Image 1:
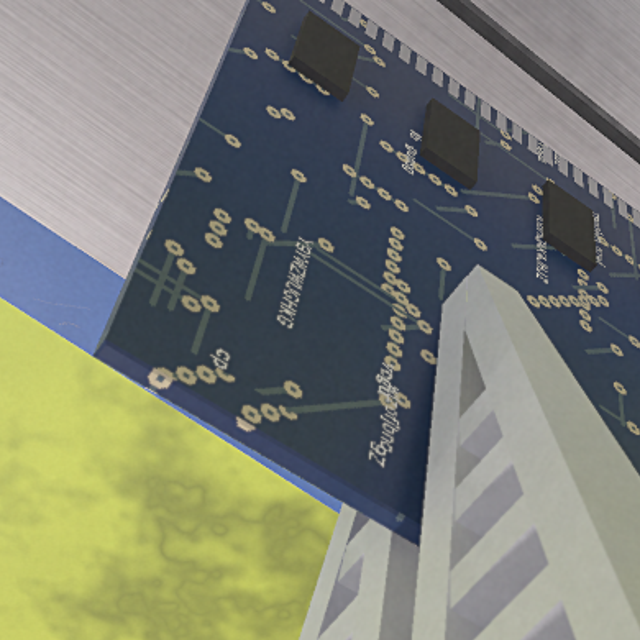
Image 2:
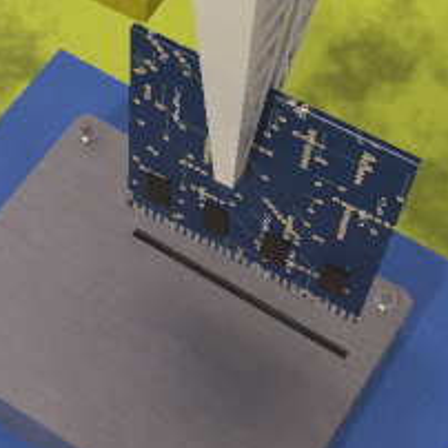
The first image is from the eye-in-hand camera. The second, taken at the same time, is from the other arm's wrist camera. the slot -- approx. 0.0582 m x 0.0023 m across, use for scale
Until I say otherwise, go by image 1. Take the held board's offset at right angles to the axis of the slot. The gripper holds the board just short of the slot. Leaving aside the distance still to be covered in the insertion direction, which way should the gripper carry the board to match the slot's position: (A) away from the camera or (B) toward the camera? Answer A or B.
B

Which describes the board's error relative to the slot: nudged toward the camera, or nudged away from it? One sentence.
It's nudged away from the camera.

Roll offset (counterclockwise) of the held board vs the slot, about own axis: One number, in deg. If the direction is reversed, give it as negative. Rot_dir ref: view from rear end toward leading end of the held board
2.8

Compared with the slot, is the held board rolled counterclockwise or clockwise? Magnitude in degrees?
Counterclockwise, 2.8°

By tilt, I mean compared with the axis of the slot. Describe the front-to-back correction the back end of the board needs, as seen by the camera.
Leaning toward the camera

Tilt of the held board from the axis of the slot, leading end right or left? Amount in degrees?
Right, 1.6°

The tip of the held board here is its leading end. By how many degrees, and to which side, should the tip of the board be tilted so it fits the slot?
1.6° to the left
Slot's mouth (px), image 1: (513, 49)
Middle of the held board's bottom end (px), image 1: (502, 122)
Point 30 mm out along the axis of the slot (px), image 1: (518, 161)
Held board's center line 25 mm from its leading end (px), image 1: (498, 244)
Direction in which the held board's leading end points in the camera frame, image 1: [0.04, -0.58, 0.81]
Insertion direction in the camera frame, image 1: [0.02, -0.55, 0.83]
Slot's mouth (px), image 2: (237, 291)
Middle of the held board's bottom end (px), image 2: (240, 261)
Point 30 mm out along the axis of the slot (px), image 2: (251, 228)
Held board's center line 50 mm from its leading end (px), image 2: (261, 144)
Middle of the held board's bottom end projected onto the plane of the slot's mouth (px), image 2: (232, 296)
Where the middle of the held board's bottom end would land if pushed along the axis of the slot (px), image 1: (500, 60)
